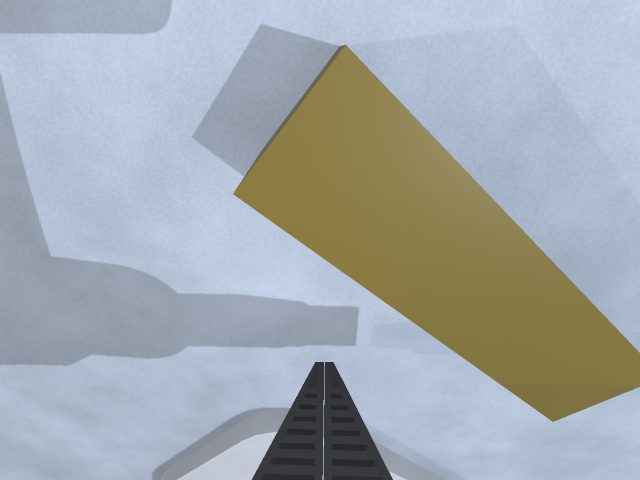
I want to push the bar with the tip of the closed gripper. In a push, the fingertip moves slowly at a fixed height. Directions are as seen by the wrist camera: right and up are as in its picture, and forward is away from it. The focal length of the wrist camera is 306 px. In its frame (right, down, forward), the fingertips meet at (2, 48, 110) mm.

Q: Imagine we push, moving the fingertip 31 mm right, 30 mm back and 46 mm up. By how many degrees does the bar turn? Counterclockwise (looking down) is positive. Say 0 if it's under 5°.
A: -24
